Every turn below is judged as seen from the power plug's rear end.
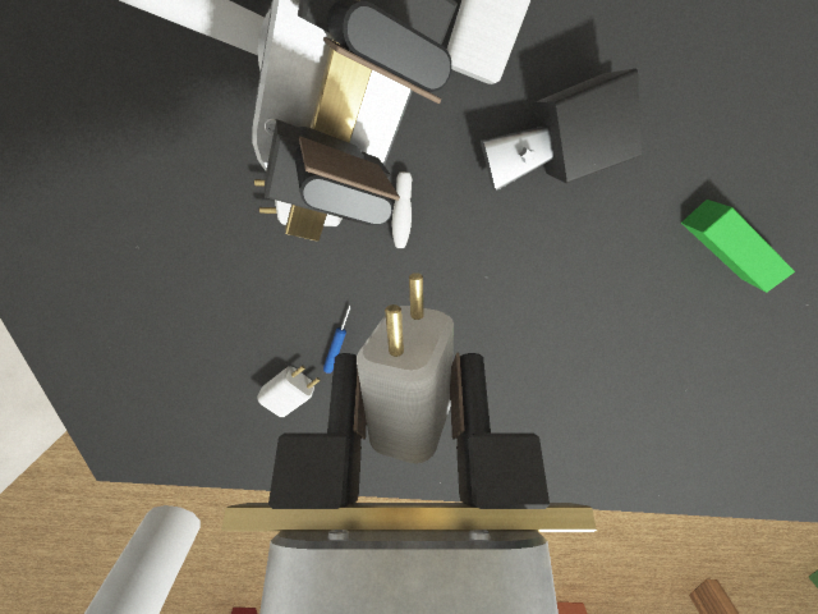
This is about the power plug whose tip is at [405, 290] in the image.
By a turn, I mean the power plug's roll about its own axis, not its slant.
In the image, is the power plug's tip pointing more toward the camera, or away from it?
Toward
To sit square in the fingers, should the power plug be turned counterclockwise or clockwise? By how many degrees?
Clockwise, 20 degrees
